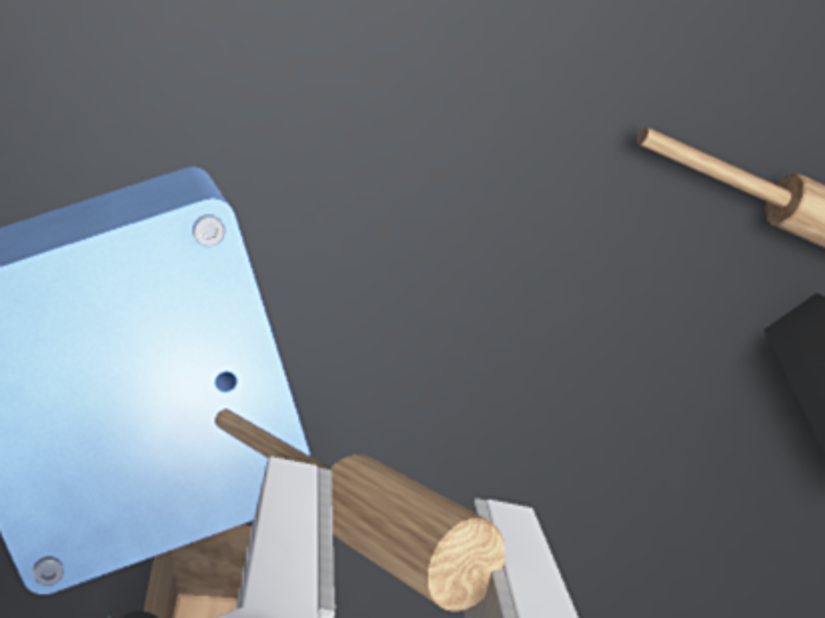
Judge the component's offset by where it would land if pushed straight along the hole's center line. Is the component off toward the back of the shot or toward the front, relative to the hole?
Toward the front
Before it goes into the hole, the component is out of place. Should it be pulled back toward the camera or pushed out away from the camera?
Pushed out
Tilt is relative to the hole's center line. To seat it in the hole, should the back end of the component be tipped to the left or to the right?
left
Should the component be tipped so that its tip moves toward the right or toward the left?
Its tip should move toward the right.
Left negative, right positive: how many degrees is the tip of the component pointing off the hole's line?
-19.4°
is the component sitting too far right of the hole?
no
